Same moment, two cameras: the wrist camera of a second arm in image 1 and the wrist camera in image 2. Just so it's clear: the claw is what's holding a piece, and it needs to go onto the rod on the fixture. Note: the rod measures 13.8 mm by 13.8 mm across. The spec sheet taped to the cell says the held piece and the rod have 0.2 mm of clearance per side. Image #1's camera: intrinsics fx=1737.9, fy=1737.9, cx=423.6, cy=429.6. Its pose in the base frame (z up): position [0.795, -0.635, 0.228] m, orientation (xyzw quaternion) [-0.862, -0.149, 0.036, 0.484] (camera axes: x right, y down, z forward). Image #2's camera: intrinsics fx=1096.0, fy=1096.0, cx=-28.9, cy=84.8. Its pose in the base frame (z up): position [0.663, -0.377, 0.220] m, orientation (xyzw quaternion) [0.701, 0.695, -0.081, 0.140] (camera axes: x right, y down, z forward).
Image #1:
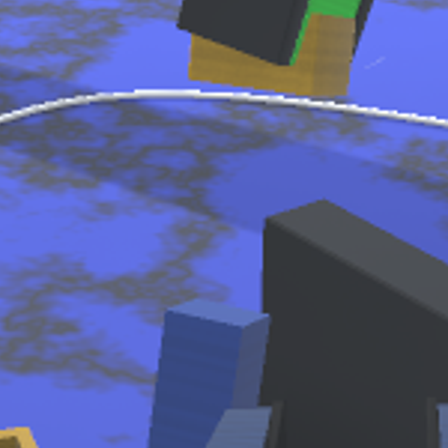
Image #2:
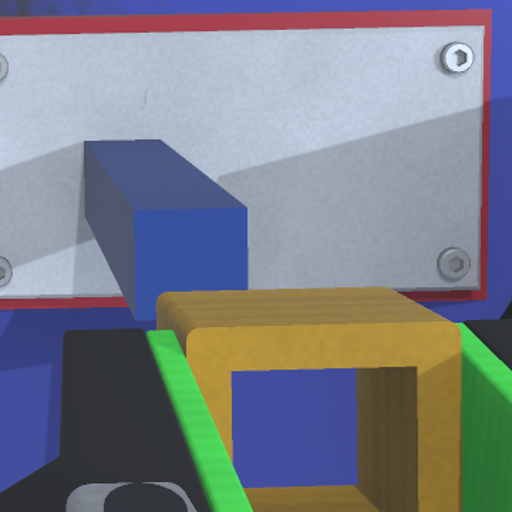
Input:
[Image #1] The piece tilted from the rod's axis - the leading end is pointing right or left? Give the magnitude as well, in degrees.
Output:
Right, 2°
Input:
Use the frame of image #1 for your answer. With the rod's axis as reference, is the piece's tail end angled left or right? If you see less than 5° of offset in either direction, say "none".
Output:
none
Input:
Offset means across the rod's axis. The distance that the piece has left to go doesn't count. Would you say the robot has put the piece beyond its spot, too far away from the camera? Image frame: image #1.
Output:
No
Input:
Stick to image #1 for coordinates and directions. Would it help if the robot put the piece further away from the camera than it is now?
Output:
Yes
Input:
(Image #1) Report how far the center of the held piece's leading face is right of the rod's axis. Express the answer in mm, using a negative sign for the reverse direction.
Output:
3.0
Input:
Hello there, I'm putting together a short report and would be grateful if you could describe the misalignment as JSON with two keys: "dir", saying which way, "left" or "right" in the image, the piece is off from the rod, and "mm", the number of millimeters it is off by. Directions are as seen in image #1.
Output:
{"dir": "right", "mm": 3.0}
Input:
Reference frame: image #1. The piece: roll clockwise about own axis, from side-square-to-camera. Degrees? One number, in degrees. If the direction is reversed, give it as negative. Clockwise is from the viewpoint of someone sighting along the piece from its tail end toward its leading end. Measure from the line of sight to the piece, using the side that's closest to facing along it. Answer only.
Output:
19
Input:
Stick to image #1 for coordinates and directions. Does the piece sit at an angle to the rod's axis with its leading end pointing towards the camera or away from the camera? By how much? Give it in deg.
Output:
Towards, 2°
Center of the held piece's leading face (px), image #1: [269, 88]
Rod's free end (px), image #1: [219, 312]
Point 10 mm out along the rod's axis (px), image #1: [227, 254]
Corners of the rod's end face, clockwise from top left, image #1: [165, 309], [196, 298], [270, 314], [242, 326]
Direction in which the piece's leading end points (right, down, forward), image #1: [-0.12, 0.97, 0.22]
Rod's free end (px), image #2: [191, 264]
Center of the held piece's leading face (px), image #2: [276, 407]
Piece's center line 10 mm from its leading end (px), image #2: [313, 448]
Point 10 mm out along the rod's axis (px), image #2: [208, 285]
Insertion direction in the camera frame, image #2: [0.01, -0.08, 1.00]
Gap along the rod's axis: 38.5 mm
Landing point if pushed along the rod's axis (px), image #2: [191, 290]
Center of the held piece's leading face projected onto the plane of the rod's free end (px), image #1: [236, 316]
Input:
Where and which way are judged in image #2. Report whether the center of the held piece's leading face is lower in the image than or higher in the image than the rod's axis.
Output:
Lower
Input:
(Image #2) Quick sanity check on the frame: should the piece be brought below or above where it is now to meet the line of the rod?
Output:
Above
